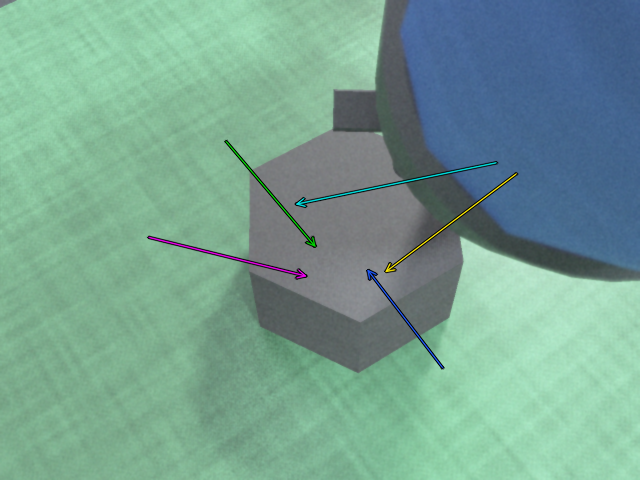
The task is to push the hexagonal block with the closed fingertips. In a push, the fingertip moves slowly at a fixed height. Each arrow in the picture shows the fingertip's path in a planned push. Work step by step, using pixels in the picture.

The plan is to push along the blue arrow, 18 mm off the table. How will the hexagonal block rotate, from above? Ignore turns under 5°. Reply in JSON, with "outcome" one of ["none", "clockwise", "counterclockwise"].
Center of mass: [351, 246]
Path: [442, 367] to [368, 270]
The line of the push goes through the center of mass.
That leaves almost no lever to turn it.
Answer: {"outcome": "none"}
